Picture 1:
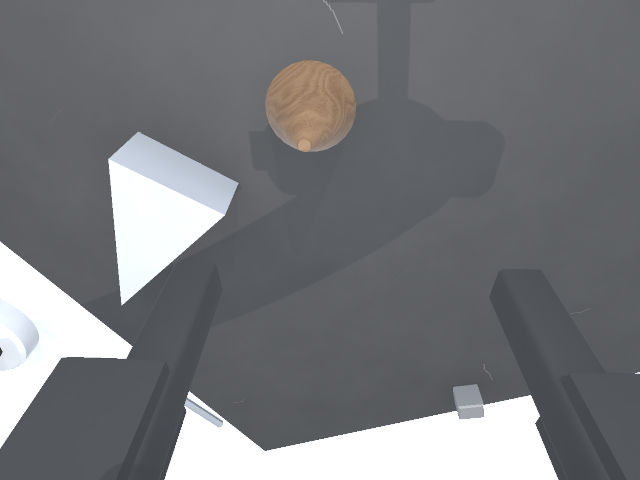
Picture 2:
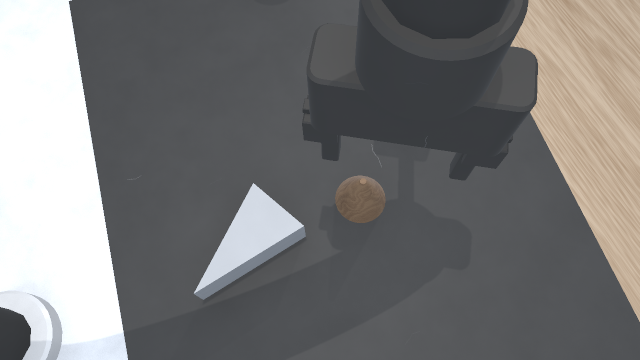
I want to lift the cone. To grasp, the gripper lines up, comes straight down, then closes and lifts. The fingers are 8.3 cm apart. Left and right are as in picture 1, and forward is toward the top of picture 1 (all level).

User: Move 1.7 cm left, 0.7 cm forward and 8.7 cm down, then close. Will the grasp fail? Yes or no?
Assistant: No
